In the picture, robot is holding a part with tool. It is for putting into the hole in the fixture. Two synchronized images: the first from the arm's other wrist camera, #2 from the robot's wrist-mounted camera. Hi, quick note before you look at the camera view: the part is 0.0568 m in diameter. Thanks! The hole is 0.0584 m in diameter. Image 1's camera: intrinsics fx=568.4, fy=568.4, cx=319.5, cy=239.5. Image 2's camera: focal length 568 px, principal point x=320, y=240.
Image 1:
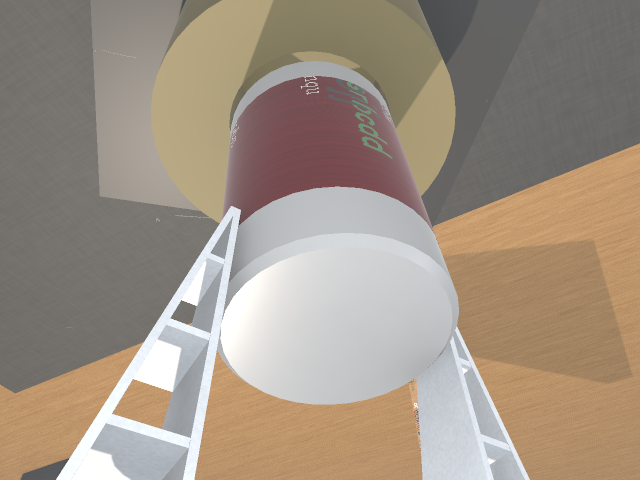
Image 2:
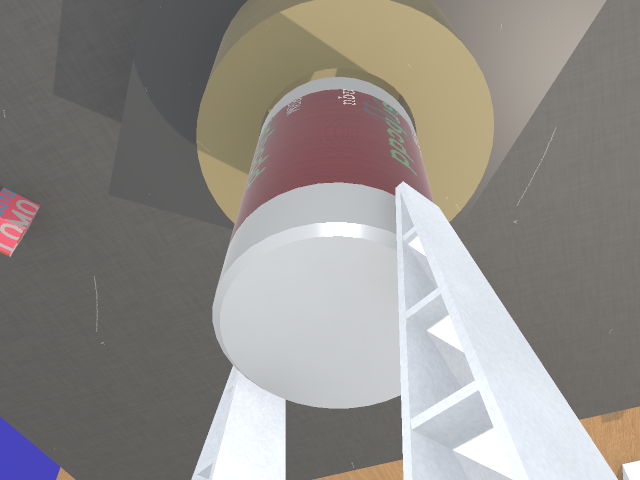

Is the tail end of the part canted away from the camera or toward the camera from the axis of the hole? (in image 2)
Toward
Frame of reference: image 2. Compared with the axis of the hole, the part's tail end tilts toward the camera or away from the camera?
Toward
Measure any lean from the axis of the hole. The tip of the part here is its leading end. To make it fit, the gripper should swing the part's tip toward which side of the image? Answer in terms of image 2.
Left
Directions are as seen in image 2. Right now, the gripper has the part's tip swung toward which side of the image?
Right
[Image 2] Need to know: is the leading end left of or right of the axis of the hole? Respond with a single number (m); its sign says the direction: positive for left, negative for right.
0.000
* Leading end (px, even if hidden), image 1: x=311, y=136
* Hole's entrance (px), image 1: x=310, y=128
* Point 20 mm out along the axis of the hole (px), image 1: x=311, y=160
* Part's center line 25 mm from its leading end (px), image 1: x=316, y=175
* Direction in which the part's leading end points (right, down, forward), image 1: [-0.07, -0.63, 0.77]
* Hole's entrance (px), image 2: x=337, y=145
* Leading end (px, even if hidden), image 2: x=337, y=152
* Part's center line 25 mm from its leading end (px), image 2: x=337, y=186
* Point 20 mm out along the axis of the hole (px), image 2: x=340, y=172
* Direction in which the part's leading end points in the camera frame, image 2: [0.03, -0.57, 0.82]
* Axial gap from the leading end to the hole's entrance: 0.006 m
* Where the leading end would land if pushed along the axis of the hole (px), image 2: x=336, y=144
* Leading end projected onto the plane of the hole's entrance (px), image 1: x=311, y=127
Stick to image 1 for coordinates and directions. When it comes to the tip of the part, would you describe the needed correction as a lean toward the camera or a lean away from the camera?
Toward
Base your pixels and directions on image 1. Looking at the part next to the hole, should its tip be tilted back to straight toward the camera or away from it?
Its tip should be tilted back toward the camera.
